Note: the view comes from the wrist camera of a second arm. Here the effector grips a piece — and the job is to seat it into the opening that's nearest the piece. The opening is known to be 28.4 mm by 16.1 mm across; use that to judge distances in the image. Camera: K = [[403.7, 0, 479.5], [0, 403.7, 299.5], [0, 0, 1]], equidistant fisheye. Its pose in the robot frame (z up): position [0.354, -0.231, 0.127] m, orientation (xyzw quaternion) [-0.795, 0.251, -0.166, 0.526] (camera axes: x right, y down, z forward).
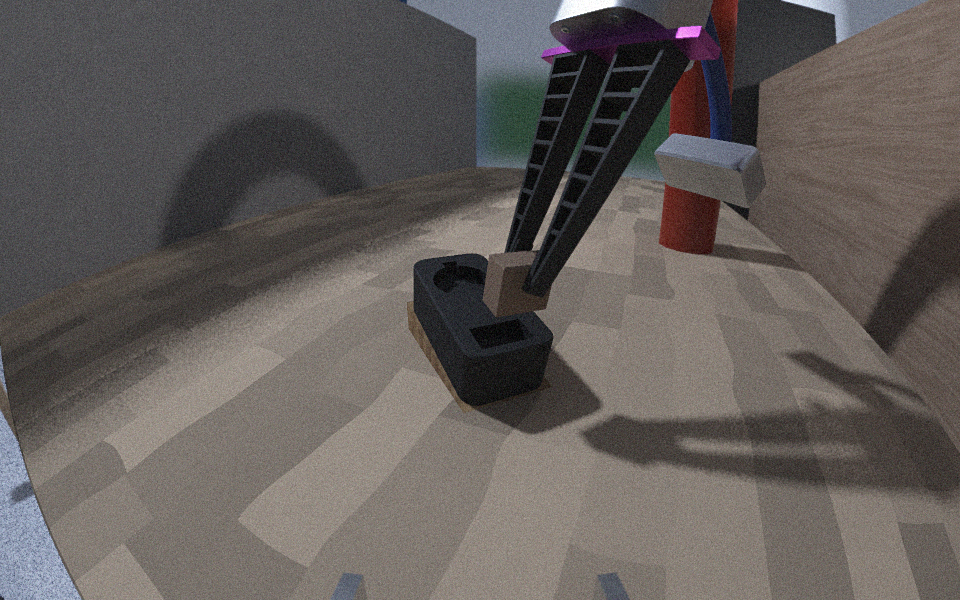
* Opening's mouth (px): (501, 333)
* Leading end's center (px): (514, 306)
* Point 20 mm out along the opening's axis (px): (506, 299)
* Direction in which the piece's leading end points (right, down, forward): [-0.12, 0.84, 0.53]
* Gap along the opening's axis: 19.2 mm
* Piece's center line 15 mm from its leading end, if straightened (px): (518, 277)
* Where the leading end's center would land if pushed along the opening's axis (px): (508, 338)
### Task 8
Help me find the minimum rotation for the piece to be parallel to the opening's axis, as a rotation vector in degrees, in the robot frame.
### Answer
[0, -2, -1]
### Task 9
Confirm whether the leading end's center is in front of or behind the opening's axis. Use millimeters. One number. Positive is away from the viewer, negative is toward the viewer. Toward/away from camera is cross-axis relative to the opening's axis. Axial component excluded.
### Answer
-3.1
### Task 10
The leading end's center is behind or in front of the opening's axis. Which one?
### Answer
In front
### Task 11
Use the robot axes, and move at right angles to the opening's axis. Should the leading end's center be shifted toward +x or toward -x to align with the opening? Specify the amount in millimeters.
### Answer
0.7 mm -x
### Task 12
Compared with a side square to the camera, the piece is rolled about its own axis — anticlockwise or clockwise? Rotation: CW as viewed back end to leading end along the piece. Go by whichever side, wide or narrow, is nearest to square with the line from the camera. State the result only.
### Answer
Anticlockwise
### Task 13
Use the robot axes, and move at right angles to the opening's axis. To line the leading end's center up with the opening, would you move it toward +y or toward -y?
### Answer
+y
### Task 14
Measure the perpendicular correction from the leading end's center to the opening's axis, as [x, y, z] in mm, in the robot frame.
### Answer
[-0.7, 4.8, 1.0]
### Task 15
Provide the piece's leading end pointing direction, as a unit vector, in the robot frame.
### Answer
[-0.01, 0.20, -0.98]
